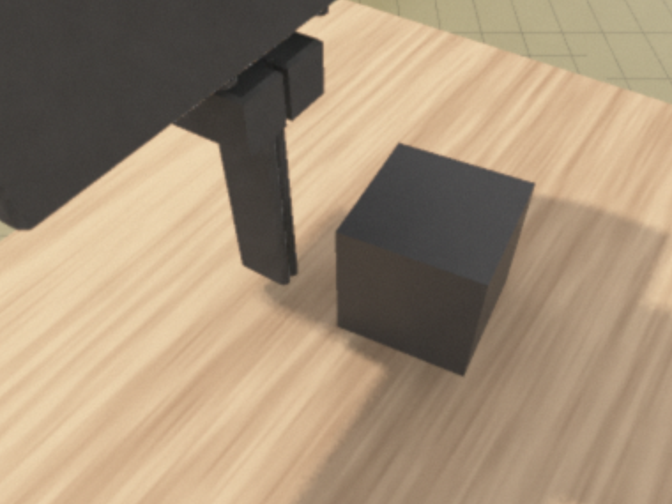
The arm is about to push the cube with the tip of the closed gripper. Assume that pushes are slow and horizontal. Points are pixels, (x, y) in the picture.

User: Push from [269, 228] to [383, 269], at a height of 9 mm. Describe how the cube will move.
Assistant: It slides along with almost no turn.
